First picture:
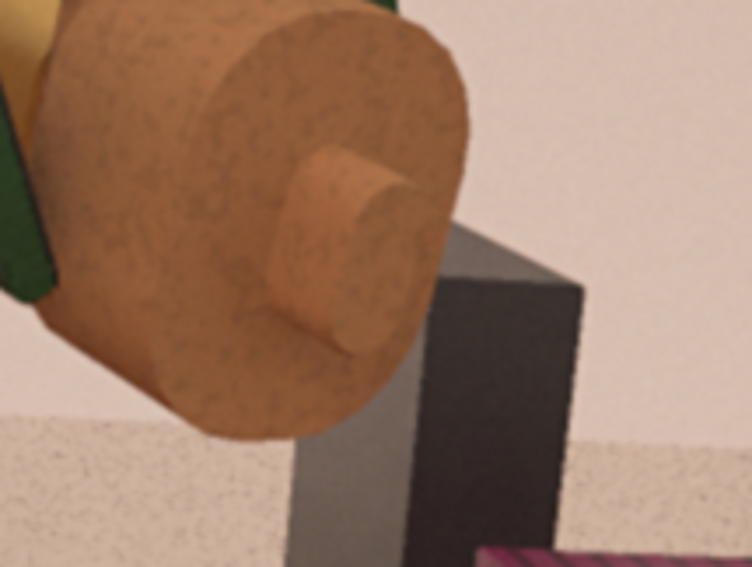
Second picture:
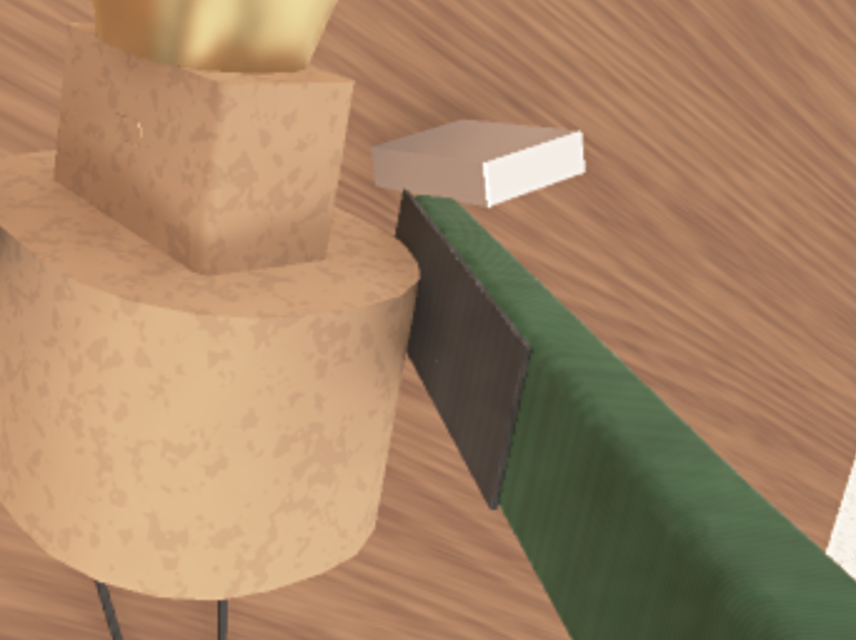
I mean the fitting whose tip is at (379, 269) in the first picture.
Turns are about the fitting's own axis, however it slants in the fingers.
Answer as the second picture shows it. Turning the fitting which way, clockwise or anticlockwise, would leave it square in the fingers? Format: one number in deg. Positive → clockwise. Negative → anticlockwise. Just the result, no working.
31.6
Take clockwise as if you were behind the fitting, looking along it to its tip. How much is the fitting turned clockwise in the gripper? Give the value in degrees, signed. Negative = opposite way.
-31.6
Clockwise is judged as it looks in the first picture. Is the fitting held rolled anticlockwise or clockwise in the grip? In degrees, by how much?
31.6° clockwise
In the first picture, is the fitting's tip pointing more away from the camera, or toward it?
Toward
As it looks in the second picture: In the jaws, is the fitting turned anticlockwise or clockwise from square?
Anticlockwise
